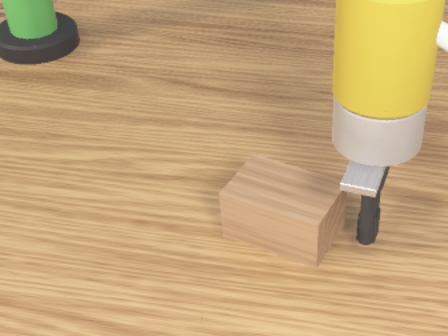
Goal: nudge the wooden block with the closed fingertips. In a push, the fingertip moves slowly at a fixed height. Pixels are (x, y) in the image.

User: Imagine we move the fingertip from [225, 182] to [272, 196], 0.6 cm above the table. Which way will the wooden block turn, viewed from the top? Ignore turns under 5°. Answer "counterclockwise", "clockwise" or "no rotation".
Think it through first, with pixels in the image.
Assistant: In the image, it goes mostly right.
The center of mass is at [284, 209]. Projected to the push's height, it's at [284, 224].
The push's line passes above the center of mass.
Pushing right, above the center of mass, turns it clockwise.
Answer: clockwise
